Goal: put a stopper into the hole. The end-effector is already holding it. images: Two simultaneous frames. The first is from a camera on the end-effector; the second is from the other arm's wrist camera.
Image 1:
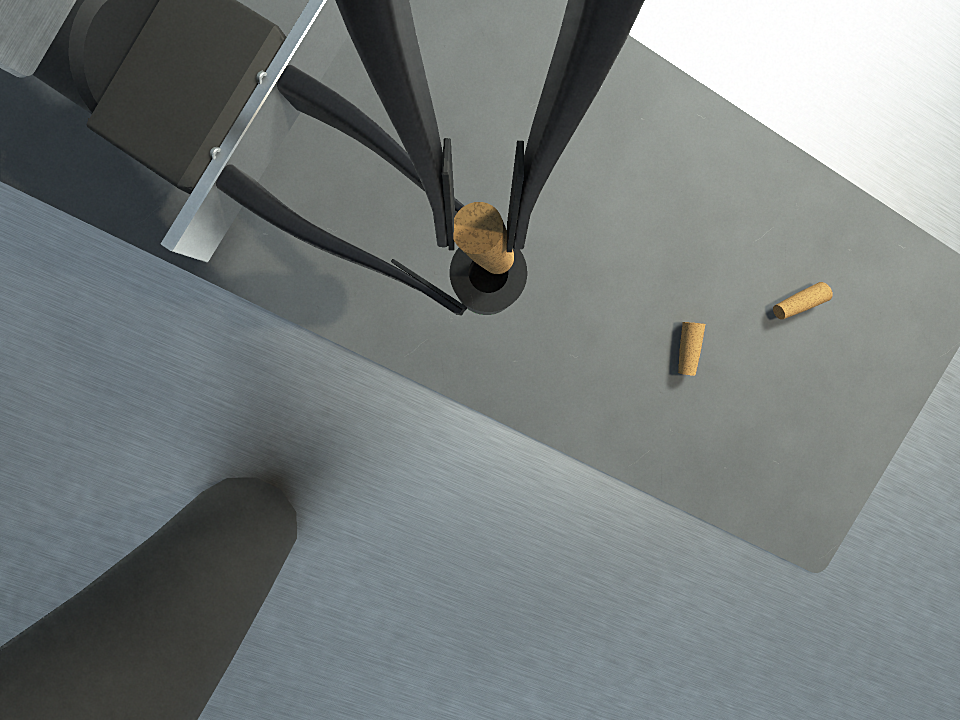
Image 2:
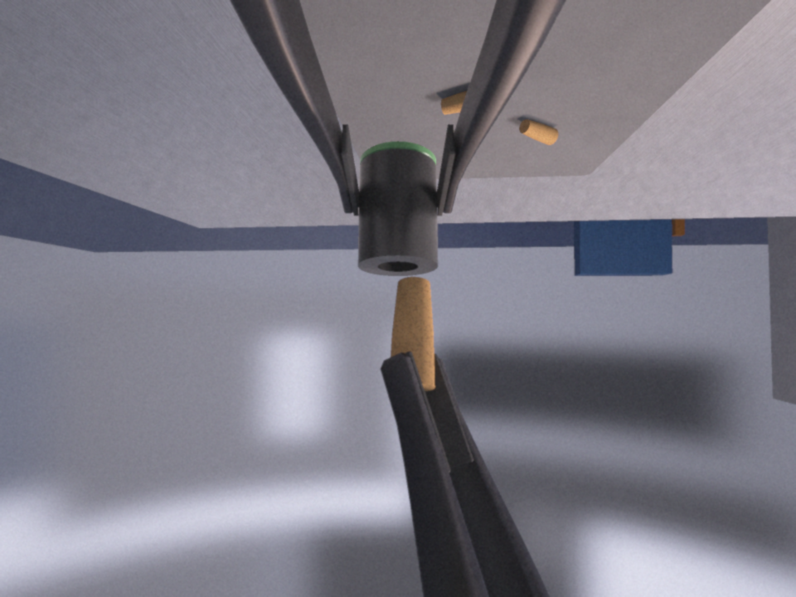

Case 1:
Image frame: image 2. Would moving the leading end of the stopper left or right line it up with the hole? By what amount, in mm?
Left, 5.3 mm

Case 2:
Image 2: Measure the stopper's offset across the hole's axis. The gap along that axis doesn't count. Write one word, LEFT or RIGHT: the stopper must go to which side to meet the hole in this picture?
LEFT

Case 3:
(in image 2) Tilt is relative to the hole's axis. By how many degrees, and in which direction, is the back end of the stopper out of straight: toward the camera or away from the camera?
12°, toward the camera

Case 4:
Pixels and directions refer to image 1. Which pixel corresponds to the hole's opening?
(488, 272)

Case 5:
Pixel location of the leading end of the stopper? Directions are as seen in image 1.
(498, 257)

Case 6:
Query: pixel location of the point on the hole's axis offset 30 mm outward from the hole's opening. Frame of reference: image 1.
(490, 260)

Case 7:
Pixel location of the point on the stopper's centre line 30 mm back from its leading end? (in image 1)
(480, 232)

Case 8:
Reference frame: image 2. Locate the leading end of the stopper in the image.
(413, 283)

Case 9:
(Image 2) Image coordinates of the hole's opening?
(398, 266)

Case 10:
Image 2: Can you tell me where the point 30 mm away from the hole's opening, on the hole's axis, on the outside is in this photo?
(398, 357)

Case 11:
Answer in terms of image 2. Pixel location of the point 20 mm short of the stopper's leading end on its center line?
(412, 341)

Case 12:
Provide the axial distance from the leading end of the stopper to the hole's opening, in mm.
5.7 mm

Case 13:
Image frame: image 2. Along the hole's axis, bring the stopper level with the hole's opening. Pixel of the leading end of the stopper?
(413, 267)

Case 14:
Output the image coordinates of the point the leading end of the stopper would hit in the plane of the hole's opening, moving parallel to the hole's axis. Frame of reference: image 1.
(497, 260)

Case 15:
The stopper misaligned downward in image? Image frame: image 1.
No

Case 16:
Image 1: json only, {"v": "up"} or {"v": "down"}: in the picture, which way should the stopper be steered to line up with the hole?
{"v": "down"}
